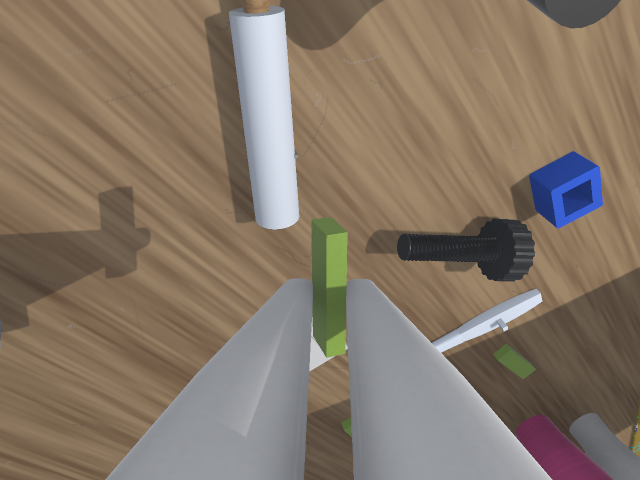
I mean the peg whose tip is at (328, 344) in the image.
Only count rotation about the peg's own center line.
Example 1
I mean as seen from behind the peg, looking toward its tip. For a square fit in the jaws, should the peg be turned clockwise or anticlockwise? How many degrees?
Clockwise, 21°
